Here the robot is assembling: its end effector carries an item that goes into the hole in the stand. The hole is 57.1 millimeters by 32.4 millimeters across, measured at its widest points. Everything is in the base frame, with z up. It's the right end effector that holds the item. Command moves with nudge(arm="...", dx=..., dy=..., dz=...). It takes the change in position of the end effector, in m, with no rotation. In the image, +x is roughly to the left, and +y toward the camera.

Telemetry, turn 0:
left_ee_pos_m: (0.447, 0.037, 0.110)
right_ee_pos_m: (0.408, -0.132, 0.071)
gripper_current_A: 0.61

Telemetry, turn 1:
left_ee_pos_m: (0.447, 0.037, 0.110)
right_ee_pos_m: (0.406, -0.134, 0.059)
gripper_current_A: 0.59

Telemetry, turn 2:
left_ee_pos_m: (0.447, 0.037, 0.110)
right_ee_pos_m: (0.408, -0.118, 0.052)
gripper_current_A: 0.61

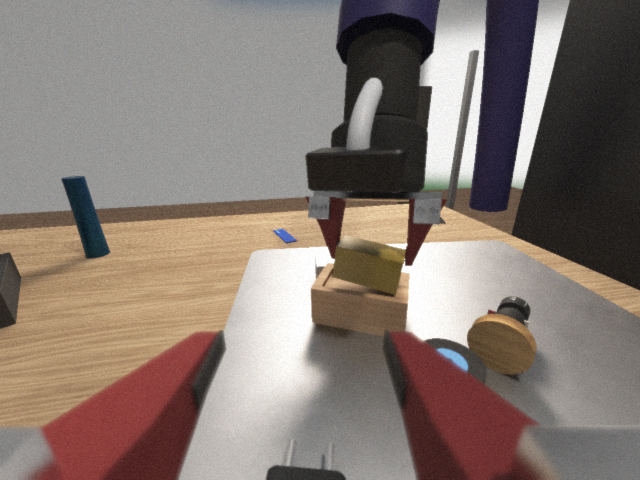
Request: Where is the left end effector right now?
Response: (0.447, 0.037, 0.110)

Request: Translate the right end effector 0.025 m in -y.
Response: nudge(arm="right", dx=0.000, dy=-0.025, dz=0.000)
